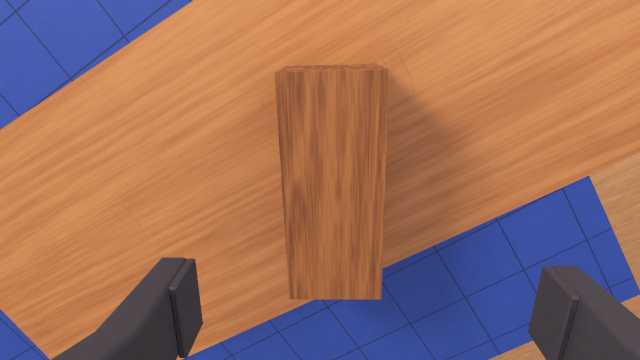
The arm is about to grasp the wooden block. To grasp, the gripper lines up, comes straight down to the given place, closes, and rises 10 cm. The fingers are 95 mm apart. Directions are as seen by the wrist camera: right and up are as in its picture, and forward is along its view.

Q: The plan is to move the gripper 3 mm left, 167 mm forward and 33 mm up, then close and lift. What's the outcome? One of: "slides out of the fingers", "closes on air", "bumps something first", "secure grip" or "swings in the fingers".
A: secure grip

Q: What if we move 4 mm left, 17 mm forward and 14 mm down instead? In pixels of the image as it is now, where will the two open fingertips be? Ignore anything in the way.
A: (202, 319) and (492, 327)
